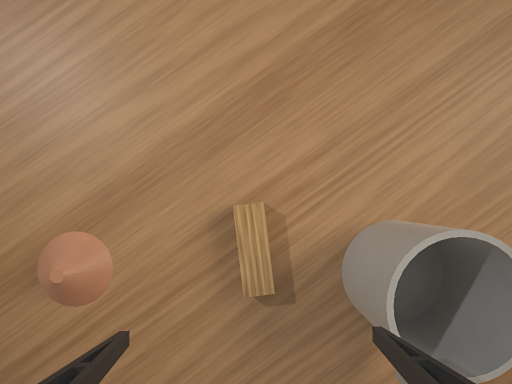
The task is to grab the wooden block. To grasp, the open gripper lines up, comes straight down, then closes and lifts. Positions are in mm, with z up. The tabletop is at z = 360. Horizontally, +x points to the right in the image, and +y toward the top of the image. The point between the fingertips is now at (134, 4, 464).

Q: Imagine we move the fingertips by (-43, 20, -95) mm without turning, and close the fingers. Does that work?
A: No.

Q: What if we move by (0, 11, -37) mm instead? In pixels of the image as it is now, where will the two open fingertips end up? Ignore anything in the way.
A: (155, 288) and (346, 285)

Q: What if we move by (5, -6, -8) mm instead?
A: (148, 343) and (377, 339)

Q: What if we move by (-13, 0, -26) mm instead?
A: (122, 316) and (327, 313)

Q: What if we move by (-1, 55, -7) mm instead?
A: (134, 203) and (363, 200)

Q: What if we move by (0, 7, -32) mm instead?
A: (152, 298) and (349, 295)

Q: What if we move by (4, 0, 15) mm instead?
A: (126, 355) and (399, 350)

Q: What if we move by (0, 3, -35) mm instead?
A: (153, 304) and (347, 301)
